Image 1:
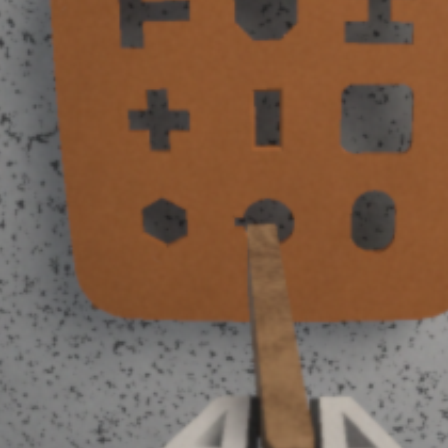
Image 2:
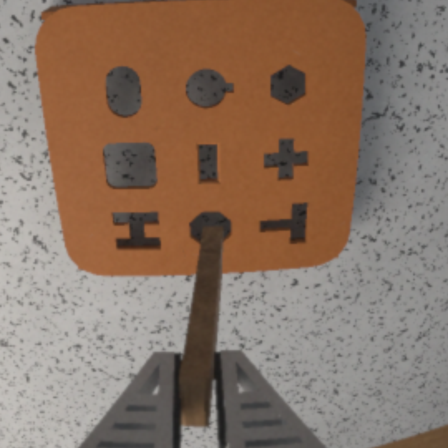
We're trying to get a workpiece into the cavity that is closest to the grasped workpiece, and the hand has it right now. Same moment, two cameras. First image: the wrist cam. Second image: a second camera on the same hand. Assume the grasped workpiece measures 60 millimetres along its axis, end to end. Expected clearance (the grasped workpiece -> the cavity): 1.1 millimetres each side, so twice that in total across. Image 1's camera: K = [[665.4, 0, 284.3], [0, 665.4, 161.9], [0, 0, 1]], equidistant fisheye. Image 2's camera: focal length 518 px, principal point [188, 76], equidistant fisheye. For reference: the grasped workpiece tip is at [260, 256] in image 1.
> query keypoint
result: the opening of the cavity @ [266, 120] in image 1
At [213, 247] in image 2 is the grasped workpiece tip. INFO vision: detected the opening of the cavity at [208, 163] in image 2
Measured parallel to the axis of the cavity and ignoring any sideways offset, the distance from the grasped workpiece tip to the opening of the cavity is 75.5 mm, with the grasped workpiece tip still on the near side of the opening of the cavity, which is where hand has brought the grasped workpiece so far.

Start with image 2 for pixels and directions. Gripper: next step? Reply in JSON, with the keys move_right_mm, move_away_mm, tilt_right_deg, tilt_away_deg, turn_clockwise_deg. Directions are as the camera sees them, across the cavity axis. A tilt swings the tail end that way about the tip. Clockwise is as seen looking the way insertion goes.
{"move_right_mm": 0.8, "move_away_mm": 10.5, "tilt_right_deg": 5, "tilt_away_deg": 4, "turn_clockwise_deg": -1}
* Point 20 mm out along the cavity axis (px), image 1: [264, 136]
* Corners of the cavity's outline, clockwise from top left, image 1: [253, 92], [279, 91], [279, 147], [254, 148]
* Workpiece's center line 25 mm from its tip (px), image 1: [269, 328]
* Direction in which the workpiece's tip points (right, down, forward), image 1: [-0.09, -0.35, 0.93]
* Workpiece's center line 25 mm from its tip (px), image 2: [207, 300]
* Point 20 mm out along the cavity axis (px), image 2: [210, 186]
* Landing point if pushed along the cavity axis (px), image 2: [204, 141]
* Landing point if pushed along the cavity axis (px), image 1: [271, 153]
